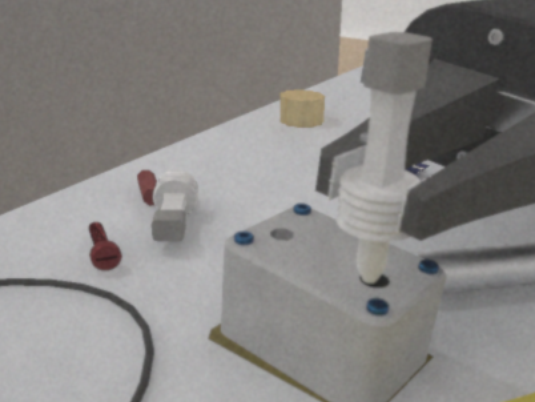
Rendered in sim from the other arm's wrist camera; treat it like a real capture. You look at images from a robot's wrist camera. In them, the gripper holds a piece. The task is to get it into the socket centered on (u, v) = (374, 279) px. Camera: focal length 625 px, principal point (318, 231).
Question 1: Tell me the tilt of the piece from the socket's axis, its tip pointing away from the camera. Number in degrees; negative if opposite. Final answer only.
-1
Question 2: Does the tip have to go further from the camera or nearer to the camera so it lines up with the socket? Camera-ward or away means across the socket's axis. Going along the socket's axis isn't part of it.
Further
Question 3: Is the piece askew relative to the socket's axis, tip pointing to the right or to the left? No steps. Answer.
Right
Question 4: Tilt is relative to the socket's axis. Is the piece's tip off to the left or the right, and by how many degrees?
The right, 2°
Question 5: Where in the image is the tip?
(369, 279)
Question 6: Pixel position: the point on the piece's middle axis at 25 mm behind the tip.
(381, 187)
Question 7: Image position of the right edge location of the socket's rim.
(389, 282)
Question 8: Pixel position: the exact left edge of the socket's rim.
(360, 276)
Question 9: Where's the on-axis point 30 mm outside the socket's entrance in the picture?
(392, 182)
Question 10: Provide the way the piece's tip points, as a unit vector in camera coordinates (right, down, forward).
[-0.07, 0.88, 0.46]
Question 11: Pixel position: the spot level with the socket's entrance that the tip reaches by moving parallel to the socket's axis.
(363, 312)
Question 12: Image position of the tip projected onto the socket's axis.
(380, 248)
